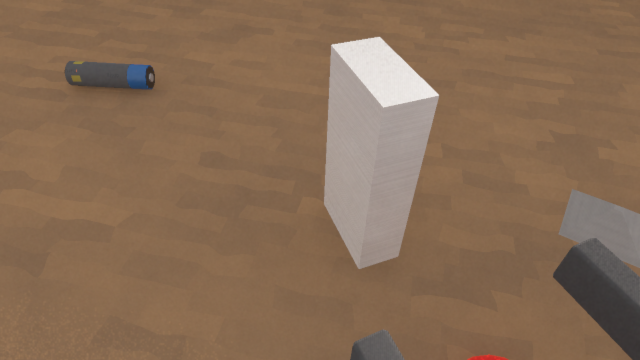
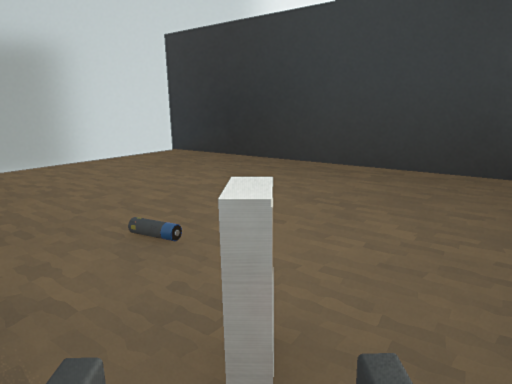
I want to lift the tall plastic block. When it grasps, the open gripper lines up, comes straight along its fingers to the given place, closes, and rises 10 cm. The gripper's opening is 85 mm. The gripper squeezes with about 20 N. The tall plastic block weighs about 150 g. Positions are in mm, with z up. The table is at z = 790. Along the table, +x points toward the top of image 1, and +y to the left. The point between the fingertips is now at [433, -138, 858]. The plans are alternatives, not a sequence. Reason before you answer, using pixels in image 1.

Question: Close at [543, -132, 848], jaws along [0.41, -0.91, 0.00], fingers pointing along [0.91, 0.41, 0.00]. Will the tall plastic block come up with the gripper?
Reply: Open fingertips: [349, 155] and [472, 120]
Their height above the table: 58 mm
Way in: a finger hits the tall plastic block at [381, 186].
Answer: No

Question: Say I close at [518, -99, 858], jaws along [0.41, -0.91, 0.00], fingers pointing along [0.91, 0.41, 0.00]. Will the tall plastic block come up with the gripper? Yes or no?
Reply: Open fingertips: [286, 172] and [430, 131]
Their height above the table: 68 mm
Way in: clear.
The fingers overlap it by 27 mm from their tips.
Width at the pads: 27 mm
Once gripped, the pads press on it head-on.
Weight: about 150 g
Center of mass: [368, 162]
The pads can hold that.
Answer: Yes

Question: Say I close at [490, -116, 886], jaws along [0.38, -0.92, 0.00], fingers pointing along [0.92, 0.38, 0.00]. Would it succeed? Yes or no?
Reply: Open fingertips: [321, 167] and [491, 123]
Their height above the table: 96 mm
Way in: clear.
Between the pads: nothing. They close 5 mm short of it.
Answer: No
